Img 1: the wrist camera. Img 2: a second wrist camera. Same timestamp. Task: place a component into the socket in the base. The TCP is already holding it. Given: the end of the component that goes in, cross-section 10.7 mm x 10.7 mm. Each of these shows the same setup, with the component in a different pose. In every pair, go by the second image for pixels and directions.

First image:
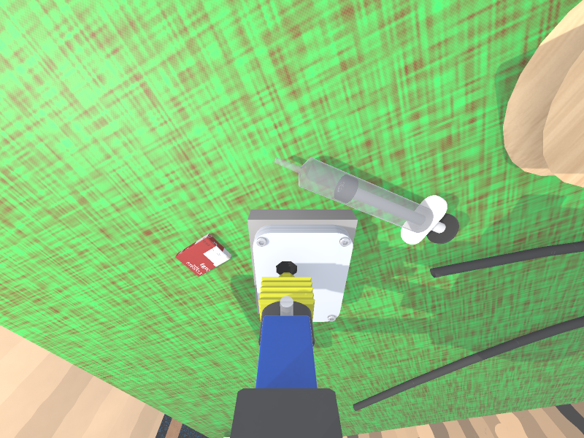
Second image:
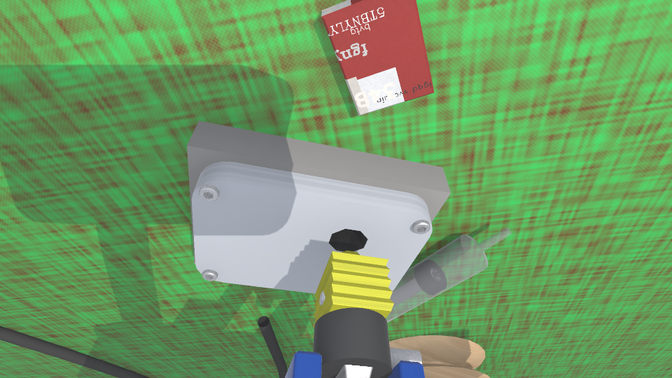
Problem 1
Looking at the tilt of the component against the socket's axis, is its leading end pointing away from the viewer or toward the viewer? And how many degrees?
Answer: 0°

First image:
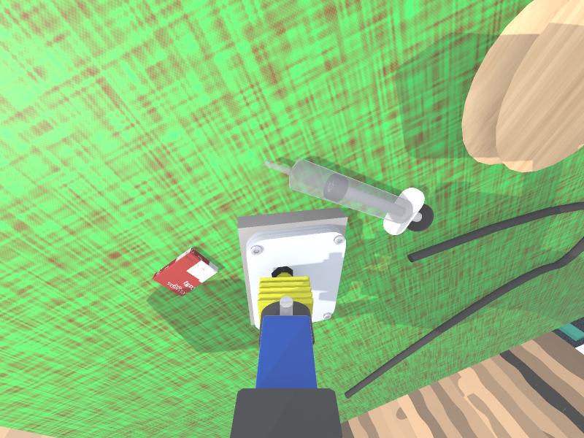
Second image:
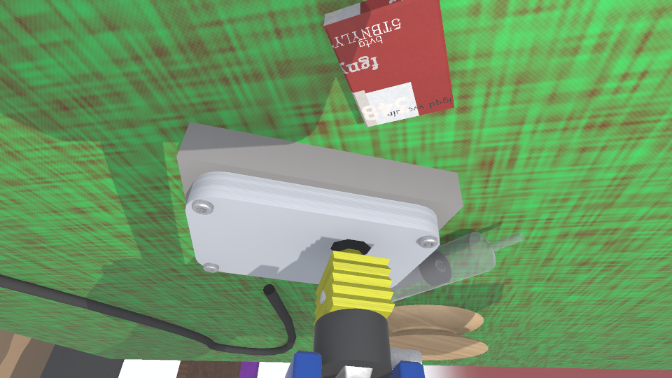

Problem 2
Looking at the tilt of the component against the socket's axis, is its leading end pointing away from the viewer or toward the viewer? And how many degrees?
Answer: 9° away

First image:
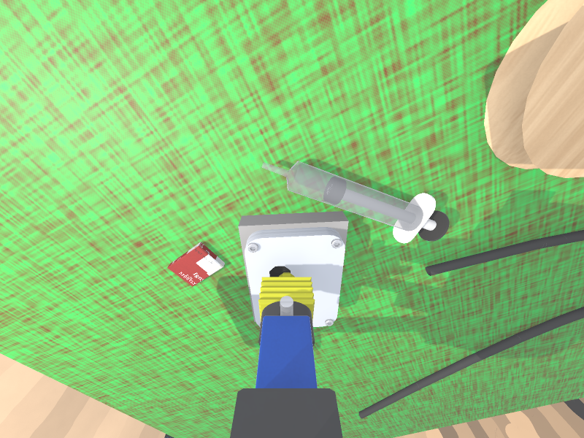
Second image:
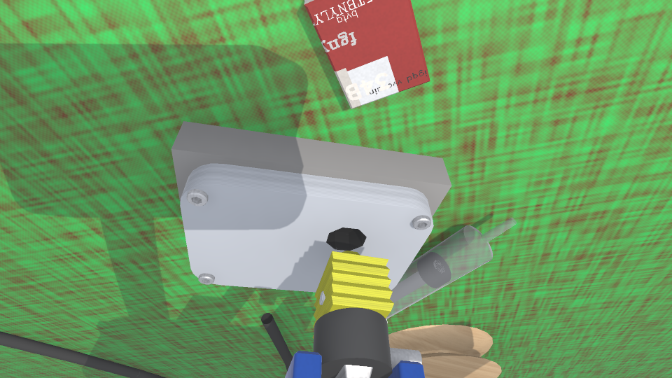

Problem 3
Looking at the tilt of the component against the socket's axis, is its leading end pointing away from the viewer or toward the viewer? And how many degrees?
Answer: 2° away

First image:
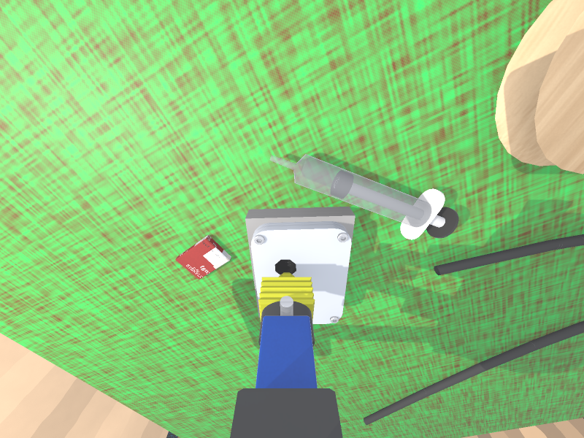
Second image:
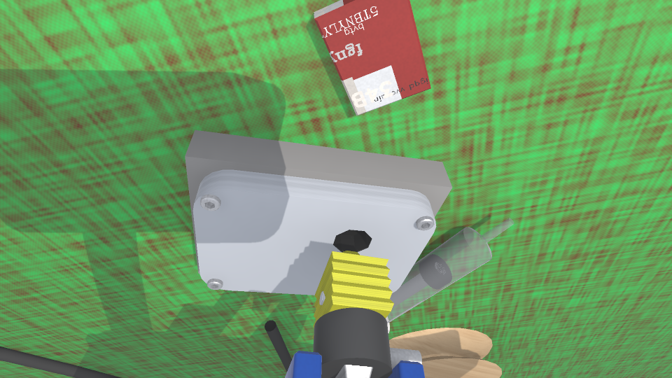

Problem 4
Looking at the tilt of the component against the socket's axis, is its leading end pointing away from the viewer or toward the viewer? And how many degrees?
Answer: 1° away

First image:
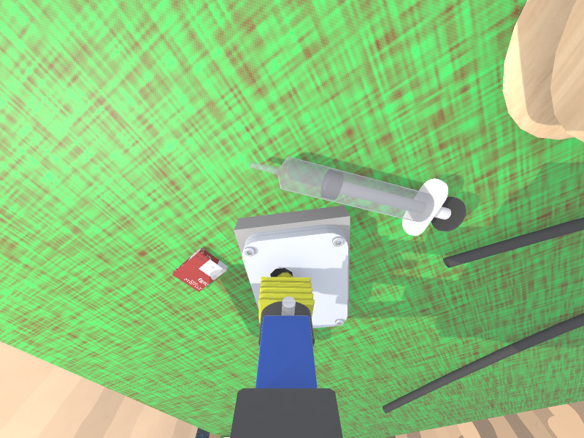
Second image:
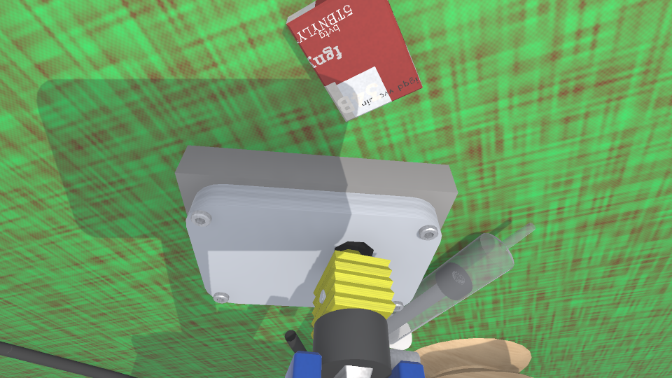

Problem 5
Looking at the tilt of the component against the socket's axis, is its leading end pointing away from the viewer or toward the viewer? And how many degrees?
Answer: 1° toward

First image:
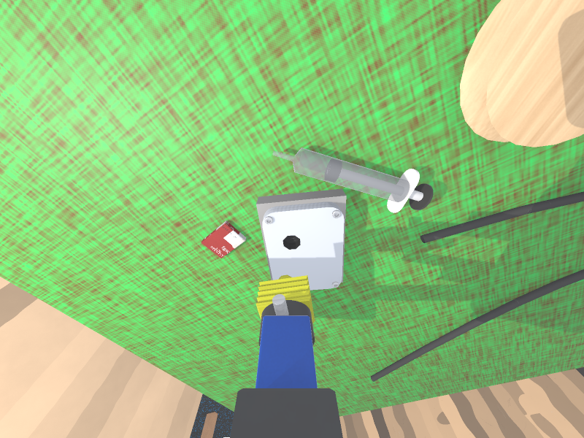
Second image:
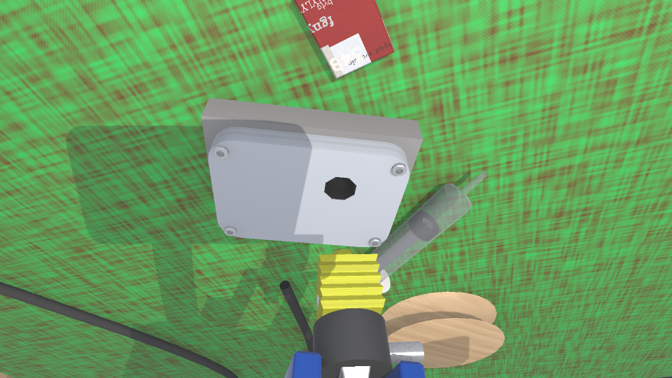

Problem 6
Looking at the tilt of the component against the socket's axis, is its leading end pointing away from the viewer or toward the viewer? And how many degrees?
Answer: 2° toward
